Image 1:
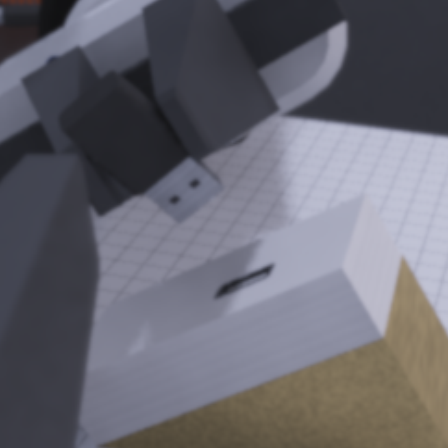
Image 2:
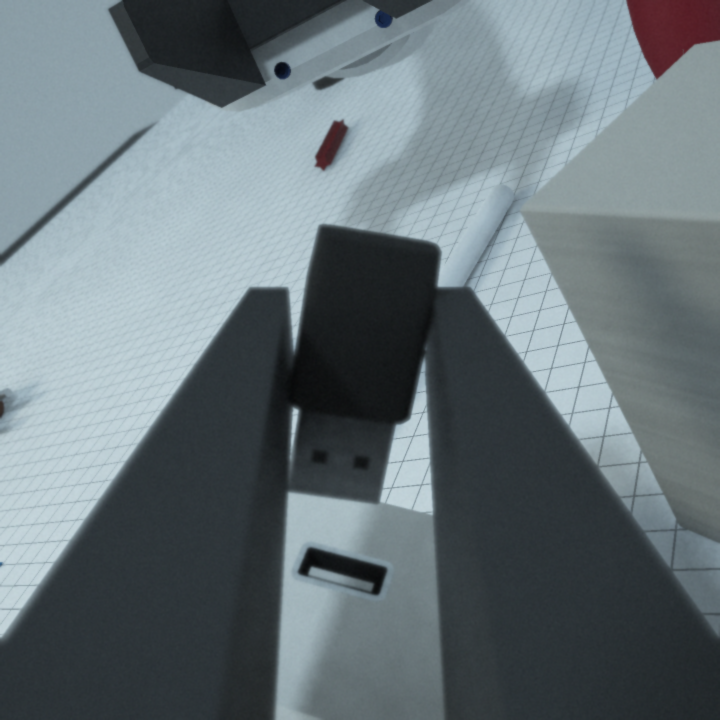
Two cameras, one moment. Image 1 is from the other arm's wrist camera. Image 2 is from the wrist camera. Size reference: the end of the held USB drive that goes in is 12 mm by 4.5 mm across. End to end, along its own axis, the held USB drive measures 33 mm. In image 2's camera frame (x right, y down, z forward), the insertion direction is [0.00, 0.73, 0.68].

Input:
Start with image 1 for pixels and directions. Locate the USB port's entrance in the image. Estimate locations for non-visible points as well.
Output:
[244, 281]
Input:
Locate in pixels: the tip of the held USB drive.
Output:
[200, 201]
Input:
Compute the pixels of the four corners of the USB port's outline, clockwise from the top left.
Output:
[222, 286], [271, 265], [266, 276], [216, 297]
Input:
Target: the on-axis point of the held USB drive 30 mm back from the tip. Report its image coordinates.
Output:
[100, 111]
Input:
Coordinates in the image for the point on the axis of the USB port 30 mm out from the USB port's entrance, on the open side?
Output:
[169, 161]
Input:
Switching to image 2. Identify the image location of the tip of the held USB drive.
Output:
[333, 490]
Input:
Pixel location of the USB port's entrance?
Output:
[342, 570]
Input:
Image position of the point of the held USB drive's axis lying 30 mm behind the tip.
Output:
[374, 267]
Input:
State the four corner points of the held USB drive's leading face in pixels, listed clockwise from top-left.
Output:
[287, 475], [377, 488], [379, 505], [286, 493]
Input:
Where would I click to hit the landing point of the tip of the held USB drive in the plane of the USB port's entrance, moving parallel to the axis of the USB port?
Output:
[336, 574]
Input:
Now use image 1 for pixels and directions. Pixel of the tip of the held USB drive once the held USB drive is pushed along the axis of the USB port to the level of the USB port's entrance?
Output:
[248, 278]
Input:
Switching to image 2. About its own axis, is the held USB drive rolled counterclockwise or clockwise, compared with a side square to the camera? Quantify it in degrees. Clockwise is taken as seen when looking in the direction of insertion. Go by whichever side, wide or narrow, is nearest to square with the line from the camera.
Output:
counterclockwise, 5 degrees
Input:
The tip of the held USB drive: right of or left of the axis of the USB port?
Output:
left
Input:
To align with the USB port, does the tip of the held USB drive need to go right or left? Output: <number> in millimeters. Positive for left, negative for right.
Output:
-1.0
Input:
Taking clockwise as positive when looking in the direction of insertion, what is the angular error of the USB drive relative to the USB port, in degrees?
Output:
-17°
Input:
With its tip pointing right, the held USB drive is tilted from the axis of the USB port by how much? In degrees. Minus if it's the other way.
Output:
-11
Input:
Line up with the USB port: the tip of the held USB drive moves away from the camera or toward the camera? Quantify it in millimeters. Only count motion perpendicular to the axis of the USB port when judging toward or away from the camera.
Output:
away, 0.6 mm
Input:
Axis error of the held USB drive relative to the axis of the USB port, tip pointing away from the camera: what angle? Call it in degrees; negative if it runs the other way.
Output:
-22
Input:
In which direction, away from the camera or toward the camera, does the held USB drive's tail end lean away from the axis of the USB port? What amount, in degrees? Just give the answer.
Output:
away, 22 degrees
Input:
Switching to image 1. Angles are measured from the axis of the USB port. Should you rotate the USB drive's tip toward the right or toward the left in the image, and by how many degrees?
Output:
Toward the left, 13°
